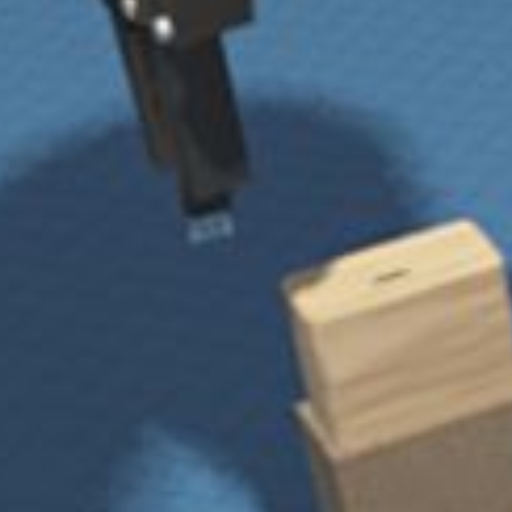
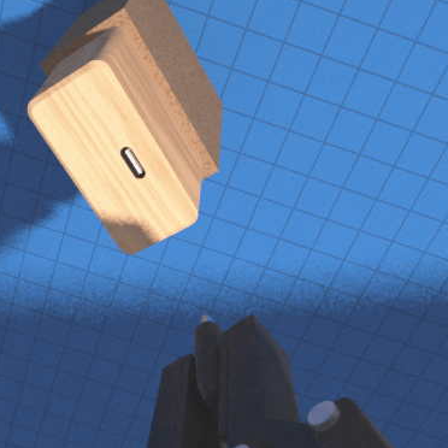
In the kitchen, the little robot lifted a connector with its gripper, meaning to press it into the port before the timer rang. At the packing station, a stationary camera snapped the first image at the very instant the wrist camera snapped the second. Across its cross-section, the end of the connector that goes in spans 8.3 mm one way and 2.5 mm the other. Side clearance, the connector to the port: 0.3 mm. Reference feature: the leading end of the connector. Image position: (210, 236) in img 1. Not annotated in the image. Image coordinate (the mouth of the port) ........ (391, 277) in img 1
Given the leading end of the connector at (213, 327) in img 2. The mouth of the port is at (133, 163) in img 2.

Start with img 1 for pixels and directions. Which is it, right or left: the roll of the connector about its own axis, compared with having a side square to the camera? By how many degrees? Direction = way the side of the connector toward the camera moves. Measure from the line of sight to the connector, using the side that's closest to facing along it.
Hard to tell from this view: probably between 8° left and 41° right. A closer look or another angle would help.
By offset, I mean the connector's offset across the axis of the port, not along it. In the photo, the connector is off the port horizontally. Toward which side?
The left side
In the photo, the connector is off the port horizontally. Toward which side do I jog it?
The right side
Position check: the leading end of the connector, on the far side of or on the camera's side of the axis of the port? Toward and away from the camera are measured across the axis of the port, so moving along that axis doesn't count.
Camera's side
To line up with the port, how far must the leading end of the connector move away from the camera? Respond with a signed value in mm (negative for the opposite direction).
9.8
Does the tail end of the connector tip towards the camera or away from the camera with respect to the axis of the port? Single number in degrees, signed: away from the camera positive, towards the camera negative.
-7
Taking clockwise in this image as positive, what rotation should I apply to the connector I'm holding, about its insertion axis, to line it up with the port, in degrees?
+8°
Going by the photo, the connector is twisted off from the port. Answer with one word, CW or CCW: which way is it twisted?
CCW
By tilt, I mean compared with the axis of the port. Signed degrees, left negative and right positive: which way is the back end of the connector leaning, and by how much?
+7°
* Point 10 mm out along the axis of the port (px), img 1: (383, 238)
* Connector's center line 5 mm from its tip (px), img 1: (208, 216)
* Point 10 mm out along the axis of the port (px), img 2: (128, 179)
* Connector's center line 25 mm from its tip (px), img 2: (219, 377)
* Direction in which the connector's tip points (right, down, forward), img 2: [0.05, -0.44, 0.90]
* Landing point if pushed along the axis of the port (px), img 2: (216, 276)
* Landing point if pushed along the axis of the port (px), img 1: (234, 332)
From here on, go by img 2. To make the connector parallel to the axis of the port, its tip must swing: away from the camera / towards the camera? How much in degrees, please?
Towards, 9°
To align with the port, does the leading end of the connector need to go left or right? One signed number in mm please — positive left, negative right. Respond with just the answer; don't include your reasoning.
25.1
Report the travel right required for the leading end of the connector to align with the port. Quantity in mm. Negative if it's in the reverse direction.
-25.1
